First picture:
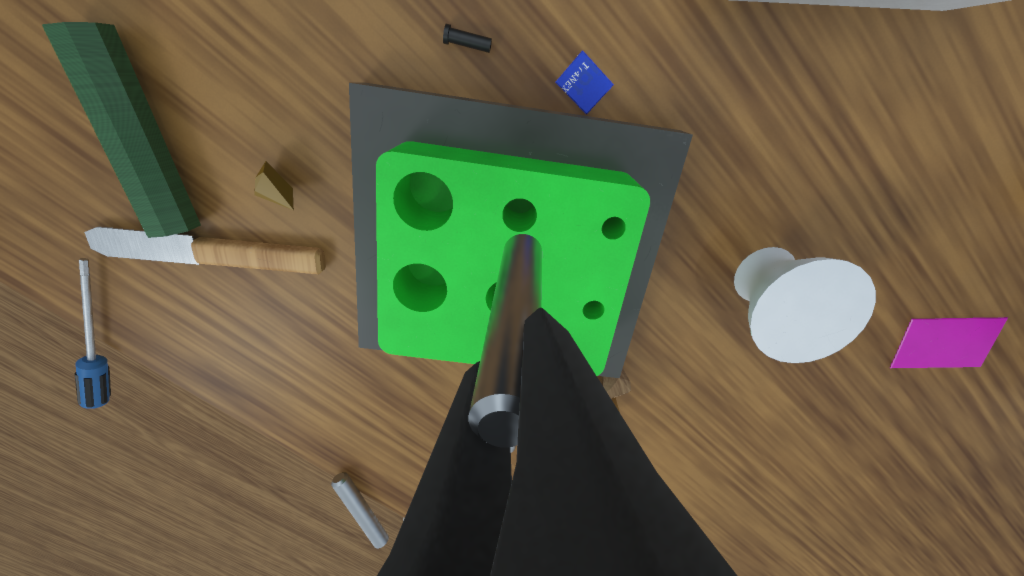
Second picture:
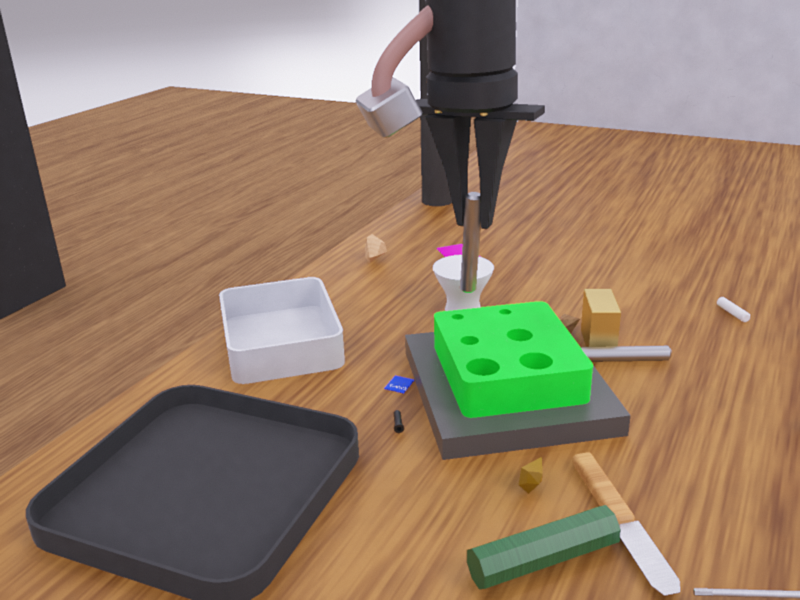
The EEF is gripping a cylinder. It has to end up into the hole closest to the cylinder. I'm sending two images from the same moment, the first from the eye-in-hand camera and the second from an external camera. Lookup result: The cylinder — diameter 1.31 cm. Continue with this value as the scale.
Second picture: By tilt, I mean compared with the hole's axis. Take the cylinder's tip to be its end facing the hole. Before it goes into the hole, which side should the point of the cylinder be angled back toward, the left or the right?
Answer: It should be angled back toward the right.

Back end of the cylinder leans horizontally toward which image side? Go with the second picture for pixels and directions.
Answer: Right

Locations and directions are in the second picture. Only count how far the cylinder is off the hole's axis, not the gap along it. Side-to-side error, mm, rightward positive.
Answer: -1.8 mm

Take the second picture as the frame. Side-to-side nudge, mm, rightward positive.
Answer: 1.8 mm

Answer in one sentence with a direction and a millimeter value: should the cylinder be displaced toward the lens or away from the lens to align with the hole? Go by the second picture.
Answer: It should be displaced 1.1 mm toward the lens.

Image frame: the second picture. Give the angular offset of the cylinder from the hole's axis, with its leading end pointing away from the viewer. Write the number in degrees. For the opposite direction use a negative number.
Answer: +1

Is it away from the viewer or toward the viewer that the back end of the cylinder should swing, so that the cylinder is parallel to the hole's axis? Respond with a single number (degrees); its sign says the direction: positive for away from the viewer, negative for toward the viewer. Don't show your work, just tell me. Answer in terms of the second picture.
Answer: +1
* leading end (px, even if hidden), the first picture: [523, 249]
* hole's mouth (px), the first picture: [519, 215]
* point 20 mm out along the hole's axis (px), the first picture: [519, 230]
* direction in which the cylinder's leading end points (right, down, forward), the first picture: [0.05, -0.48, 0.88]
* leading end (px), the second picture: [467, 290]
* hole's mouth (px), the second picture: [469, 340]
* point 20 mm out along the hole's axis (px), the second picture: [469, 318]
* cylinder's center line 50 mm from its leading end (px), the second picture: [471, 231]
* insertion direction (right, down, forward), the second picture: [0.03, 0.90, 0.45]
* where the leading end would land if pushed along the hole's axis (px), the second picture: [467, 339]
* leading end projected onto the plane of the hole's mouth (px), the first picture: [523, 212]

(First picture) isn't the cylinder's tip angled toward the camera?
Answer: yes

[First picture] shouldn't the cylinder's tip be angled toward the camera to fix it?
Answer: no
